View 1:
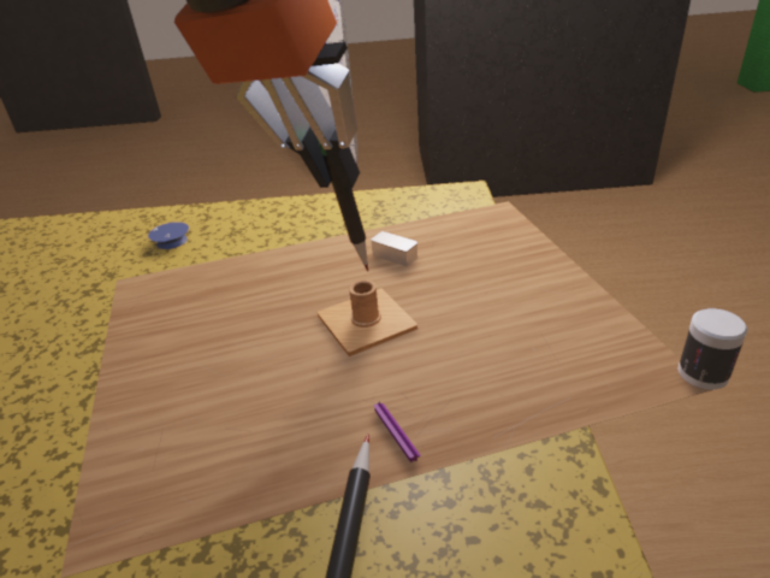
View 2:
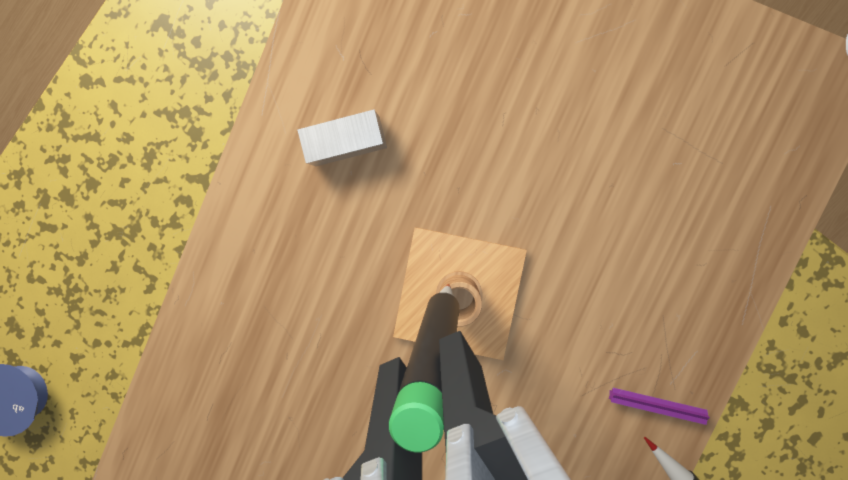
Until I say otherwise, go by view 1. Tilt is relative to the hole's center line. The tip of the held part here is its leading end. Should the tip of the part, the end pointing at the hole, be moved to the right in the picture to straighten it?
No
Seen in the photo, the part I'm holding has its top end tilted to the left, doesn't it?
Yes
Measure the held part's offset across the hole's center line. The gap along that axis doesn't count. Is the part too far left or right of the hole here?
right
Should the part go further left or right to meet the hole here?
left
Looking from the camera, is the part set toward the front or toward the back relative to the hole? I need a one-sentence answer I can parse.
It is set toward the back.
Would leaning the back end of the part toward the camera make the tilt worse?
Yes
